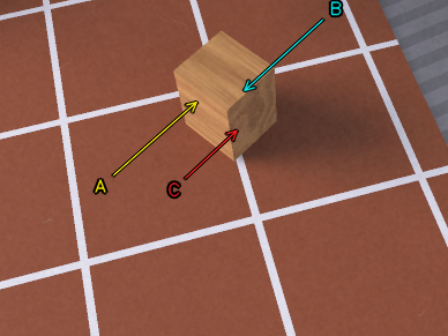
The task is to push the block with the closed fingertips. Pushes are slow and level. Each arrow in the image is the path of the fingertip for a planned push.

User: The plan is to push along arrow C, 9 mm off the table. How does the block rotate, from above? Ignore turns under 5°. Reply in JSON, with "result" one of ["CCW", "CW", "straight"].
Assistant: {"result": "CCW"}
